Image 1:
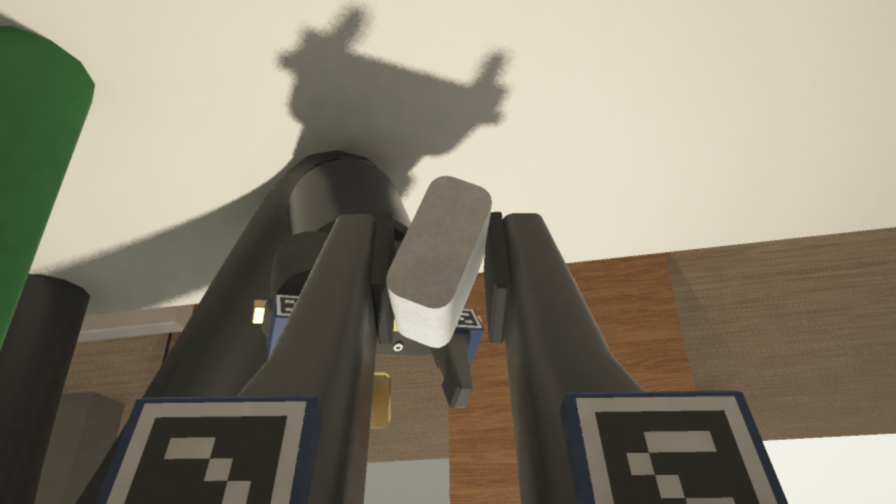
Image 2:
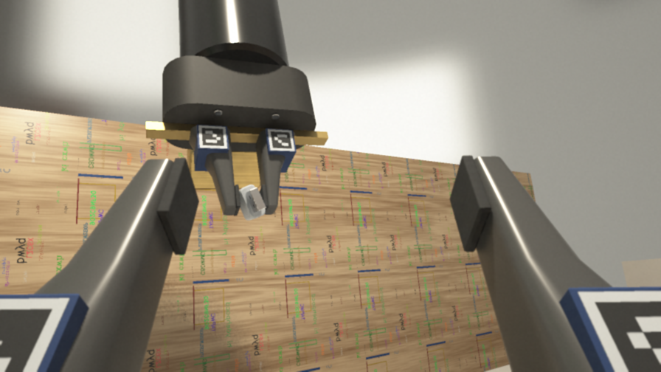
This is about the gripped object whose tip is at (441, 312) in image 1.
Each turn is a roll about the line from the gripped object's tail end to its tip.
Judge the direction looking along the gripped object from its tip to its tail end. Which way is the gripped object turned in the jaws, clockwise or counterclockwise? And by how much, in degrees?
counterclockwise, 22°
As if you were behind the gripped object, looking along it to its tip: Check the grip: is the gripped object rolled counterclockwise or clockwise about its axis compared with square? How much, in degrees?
clockwise, 22°
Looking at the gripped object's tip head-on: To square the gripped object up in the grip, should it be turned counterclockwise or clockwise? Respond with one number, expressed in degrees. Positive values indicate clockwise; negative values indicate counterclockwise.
22
